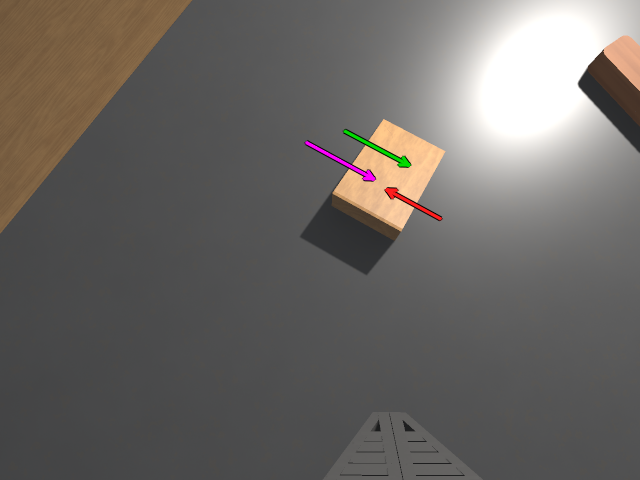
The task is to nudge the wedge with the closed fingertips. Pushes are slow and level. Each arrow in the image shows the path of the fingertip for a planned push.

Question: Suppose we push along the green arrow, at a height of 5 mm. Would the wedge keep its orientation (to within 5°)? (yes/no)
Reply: no
